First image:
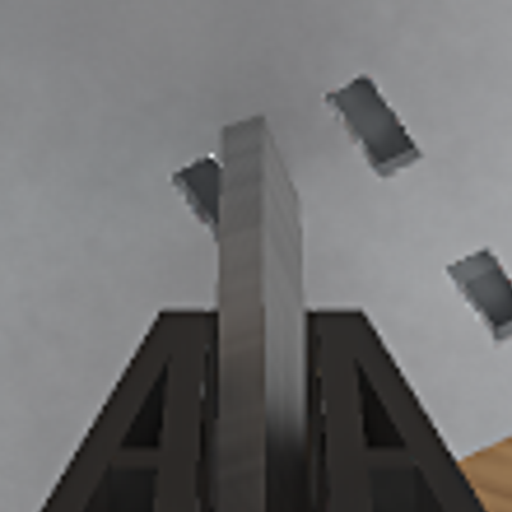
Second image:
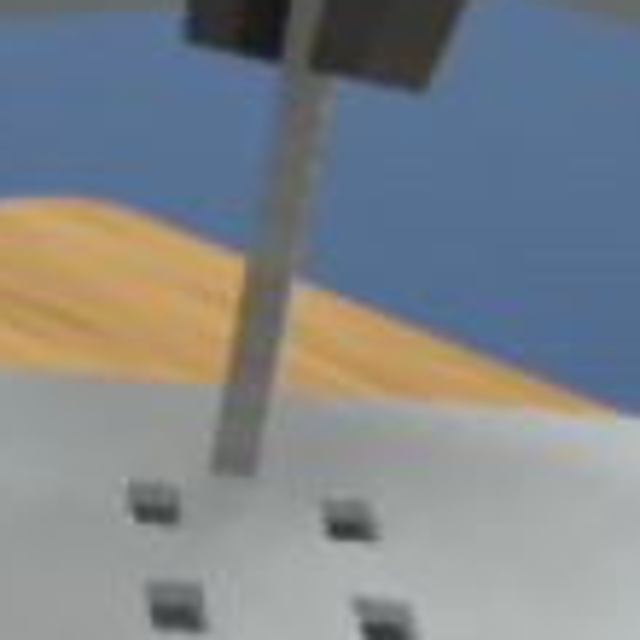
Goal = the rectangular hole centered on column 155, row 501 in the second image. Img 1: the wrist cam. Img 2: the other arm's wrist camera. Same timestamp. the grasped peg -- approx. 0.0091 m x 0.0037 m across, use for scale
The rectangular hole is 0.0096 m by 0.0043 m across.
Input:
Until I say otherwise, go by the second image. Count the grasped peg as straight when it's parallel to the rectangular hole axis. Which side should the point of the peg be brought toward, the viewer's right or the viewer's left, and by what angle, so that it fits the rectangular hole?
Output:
The viewer's right, 2°
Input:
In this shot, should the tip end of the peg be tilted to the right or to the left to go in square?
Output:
It should be tilted to the right.
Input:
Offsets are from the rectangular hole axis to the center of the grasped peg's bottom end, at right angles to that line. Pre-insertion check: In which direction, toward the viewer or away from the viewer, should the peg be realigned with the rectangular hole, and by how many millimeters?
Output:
Toward the viewer, 4 mm
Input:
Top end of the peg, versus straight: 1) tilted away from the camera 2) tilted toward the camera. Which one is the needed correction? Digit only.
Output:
2
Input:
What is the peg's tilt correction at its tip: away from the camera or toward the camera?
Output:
The tip needs 3° away from the camera.
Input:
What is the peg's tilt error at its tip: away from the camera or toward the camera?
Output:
The tip is off by 3° toward the camera.
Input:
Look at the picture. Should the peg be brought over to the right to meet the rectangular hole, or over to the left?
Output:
left
